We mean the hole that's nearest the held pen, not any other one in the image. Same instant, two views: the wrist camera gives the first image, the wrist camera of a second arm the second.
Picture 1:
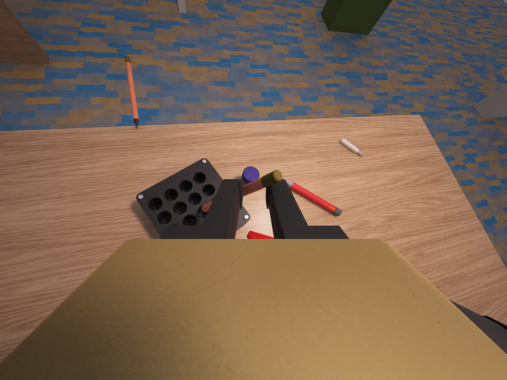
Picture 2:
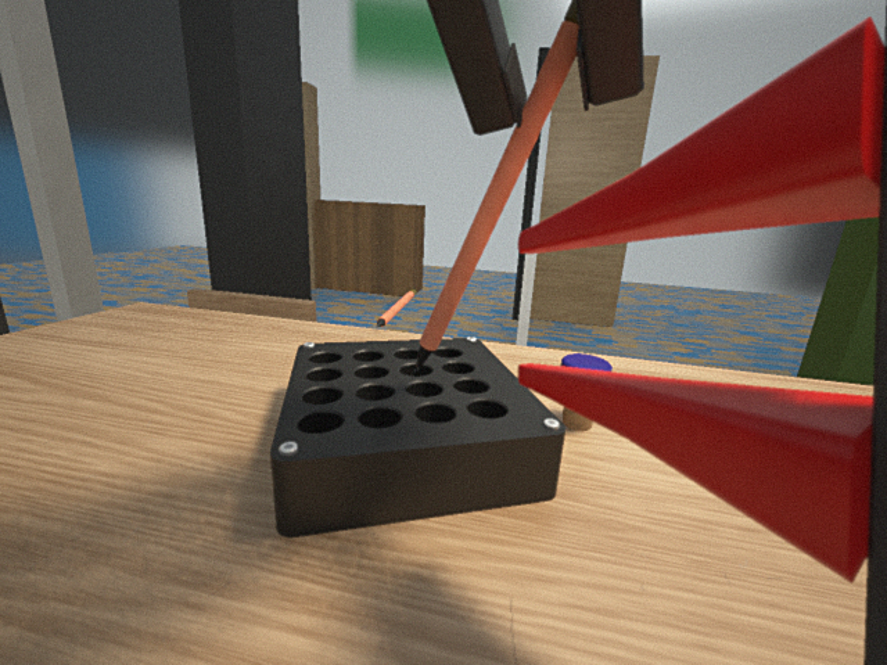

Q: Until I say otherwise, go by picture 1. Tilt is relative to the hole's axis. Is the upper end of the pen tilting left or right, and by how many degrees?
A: Right, 22.8 degrees
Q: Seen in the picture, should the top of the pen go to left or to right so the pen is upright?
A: left
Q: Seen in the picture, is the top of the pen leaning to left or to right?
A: right
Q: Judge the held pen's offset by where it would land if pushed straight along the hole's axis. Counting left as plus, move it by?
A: -4 mm
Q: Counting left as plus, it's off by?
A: 4 mm
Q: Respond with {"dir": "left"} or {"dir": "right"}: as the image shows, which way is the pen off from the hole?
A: {"dir": "left"}
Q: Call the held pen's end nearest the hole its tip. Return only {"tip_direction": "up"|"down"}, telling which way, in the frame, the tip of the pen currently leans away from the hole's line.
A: {"tip_direction": "up"}
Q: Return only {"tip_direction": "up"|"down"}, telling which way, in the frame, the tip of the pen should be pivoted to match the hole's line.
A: {"tip_direction": "down"}
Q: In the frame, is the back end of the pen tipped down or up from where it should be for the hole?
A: down
